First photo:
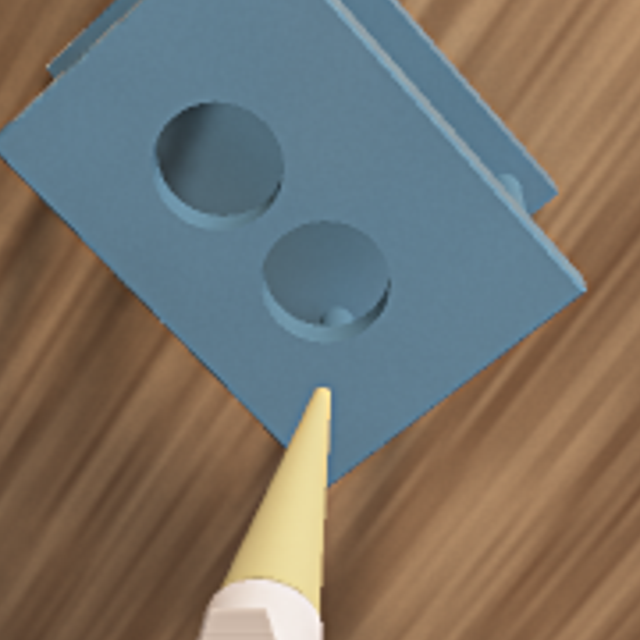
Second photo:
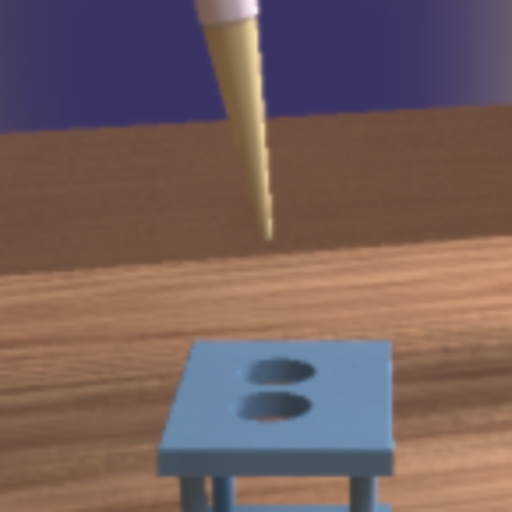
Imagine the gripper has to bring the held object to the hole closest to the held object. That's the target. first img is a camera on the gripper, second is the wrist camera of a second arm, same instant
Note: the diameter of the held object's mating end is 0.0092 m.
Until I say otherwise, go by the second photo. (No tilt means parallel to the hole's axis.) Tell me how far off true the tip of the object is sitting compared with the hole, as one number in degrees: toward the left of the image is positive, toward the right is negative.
-7.9°
